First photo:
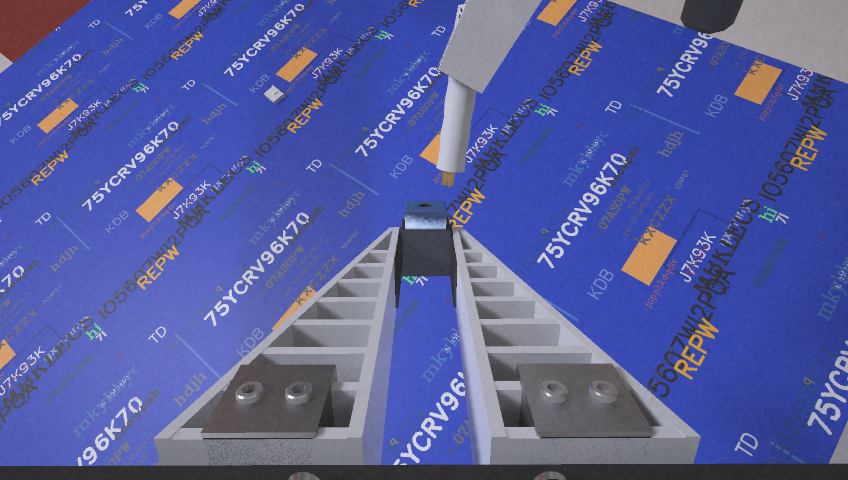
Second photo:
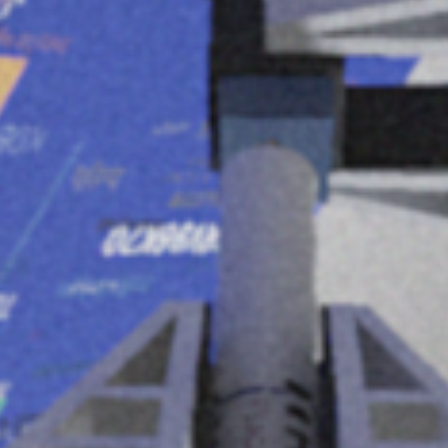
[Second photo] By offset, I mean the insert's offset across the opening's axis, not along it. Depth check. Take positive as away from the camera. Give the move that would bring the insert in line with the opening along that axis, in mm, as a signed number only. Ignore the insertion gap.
+8.0
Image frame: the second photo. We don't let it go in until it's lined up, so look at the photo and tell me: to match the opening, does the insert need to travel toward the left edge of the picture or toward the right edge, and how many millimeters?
Toward the right edge, 0.7 mm
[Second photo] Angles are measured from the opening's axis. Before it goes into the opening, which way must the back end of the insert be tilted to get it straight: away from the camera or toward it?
The back end must be tilted 7° away from the camera.
